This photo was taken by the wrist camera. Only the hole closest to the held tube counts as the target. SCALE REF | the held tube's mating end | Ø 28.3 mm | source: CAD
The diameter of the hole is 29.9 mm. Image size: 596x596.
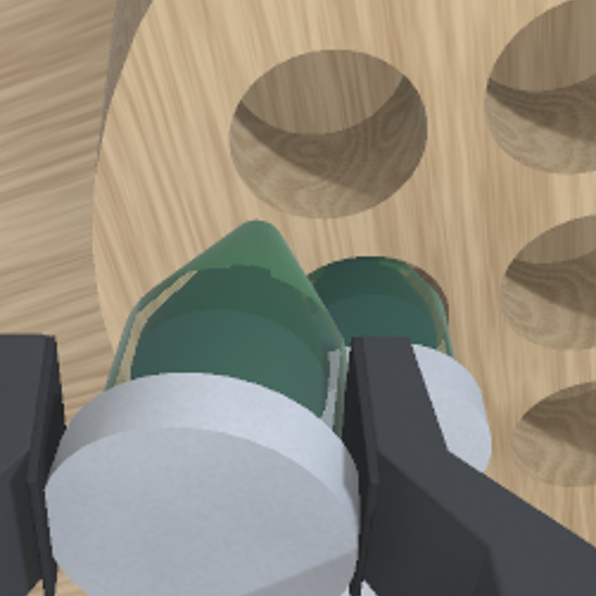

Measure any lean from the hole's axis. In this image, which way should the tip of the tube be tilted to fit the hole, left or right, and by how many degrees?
Left, 8 degrees
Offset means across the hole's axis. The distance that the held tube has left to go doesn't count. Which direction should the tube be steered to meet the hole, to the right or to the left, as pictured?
It should be steered to the right.
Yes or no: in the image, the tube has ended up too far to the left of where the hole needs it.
Yes
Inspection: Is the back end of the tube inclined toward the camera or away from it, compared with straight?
The back end is inclined 3° toward the camera.
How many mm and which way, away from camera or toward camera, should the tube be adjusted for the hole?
1.5 mm toward the camera.
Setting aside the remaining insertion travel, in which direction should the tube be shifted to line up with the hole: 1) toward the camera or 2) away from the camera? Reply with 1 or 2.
1
